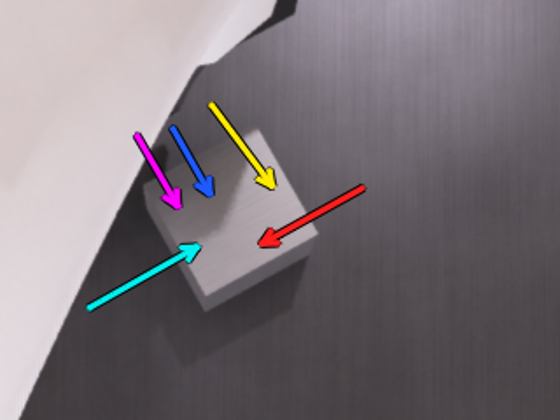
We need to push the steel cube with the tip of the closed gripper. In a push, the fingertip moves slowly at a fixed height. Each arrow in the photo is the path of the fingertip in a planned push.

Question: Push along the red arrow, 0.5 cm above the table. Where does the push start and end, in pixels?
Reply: From [362, 188] to [262, 243]

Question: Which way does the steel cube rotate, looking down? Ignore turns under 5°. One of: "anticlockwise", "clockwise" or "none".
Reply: clockwise
